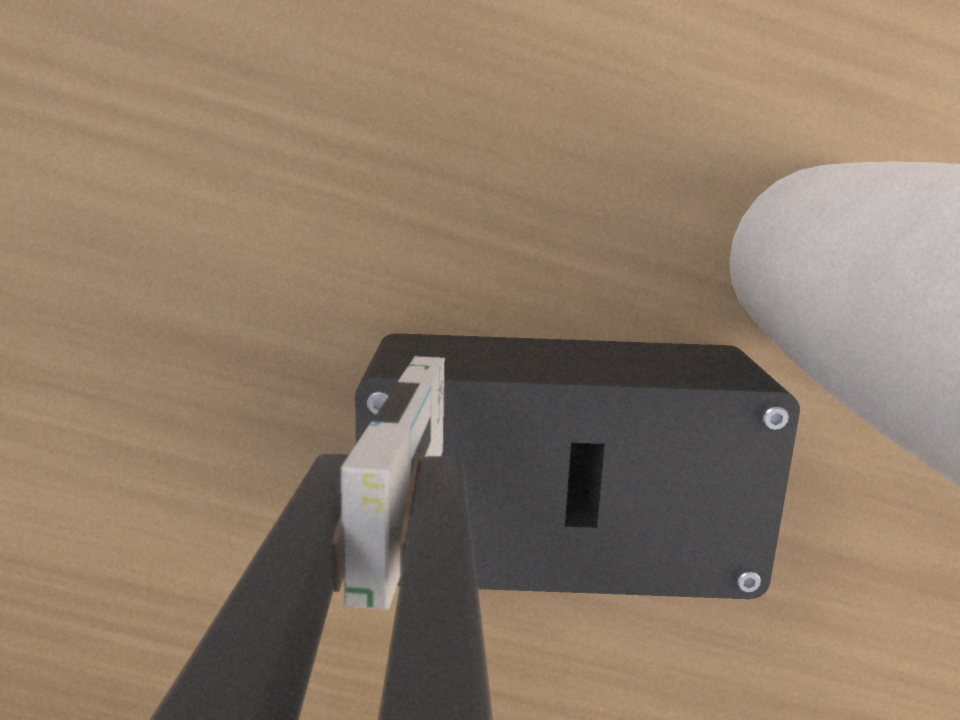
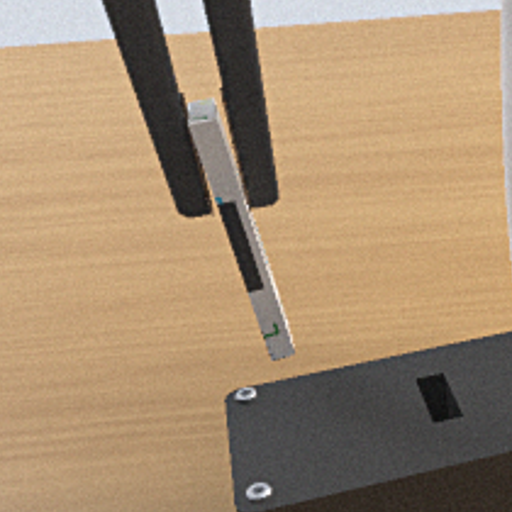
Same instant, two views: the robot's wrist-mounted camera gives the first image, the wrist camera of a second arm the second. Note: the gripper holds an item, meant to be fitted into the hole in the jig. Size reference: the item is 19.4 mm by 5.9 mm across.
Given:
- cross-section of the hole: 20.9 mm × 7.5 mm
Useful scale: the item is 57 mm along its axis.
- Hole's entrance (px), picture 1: (584, 486)
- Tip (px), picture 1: (429, 403)
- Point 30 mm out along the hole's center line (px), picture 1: (604, 561)
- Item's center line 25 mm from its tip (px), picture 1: (408, 448)
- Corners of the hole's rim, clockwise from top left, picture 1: (571, 442), (604, 443), (597, 527), (564, 526)
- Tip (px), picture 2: (280, 341)
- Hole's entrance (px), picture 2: (438, 397)
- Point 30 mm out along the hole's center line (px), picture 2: (422, 288)
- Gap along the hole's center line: 11.4 mm
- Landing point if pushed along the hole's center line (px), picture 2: (290, 379)
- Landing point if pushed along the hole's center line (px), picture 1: (433, 384)
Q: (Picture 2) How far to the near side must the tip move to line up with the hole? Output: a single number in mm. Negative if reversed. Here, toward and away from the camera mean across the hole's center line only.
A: 20.9
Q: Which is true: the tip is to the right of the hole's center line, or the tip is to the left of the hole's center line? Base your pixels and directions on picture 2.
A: Left
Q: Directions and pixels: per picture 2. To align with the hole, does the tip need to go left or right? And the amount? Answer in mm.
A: Right, 35.5 mm
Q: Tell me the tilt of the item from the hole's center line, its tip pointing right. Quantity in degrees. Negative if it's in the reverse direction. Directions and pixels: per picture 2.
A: 4
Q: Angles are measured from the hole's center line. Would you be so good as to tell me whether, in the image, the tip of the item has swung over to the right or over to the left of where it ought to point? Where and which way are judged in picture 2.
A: It has swung 4° over to the right.
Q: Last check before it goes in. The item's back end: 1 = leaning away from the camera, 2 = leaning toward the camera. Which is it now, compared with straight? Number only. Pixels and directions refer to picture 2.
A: 1
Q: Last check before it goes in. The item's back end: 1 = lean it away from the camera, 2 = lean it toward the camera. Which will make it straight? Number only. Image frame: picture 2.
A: 2
